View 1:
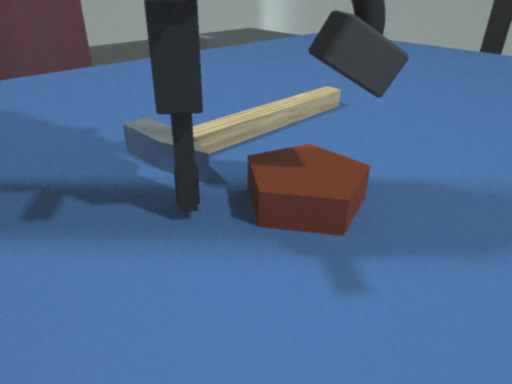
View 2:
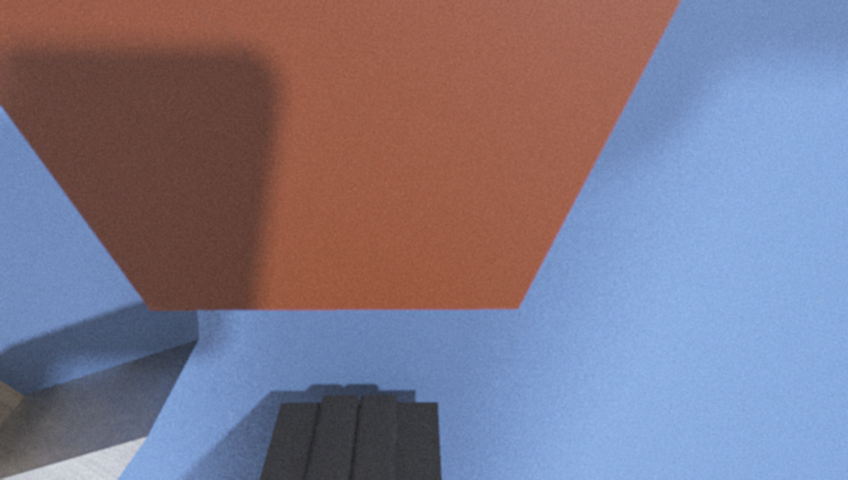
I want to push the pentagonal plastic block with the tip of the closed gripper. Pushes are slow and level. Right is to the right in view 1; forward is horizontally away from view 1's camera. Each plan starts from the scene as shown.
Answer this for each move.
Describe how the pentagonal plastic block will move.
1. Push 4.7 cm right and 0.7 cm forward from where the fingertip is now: It slides along with almost no turn.
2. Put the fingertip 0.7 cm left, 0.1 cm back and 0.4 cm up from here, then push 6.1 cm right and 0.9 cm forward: It slides along with almost no turn.
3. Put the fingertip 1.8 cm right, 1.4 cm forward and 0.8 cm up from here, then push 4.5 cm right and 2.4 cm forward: It slides, and turns clockwise by about 35° (seen from above).
